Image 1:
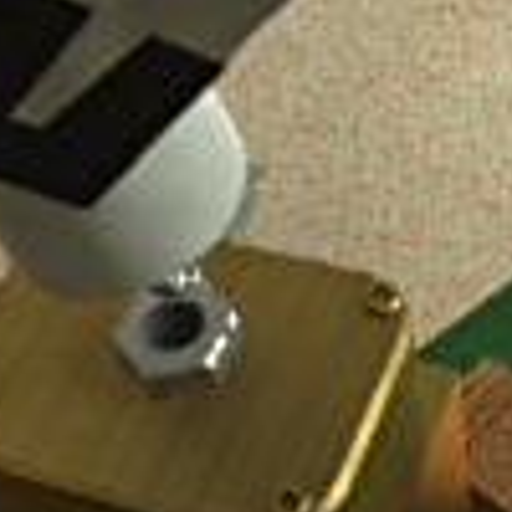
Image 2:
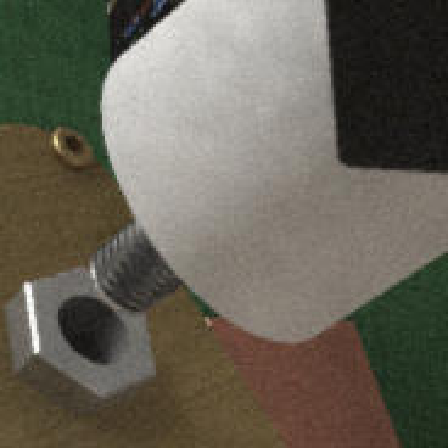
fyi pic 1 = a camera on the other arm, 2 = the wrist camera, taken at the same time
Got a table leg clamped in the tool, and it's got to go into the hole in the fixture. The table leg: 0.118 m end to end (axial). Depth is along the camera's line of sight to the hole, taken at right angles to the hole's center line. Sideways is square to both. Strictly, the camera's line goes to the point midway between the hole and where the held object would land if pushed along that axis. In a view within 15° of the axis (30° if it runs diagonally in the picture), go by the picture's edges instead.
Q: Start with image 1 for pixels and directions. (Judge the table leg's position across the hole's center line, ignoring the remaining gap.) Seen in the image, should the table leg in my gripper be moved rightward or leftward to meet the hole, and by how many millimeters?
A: Leftward, 2 mm
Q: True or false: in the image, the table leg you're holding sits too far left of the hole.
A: False
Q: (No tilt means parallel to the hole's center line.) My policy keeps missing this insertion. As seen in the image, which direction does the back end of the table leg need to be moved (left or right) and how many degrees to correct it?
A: Right, 9 degrees
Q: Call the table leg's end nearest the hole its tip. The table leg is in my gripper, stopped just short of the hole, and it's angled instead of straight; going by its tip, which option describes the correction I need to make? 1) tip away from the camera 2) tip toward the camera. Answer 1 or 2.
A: 2
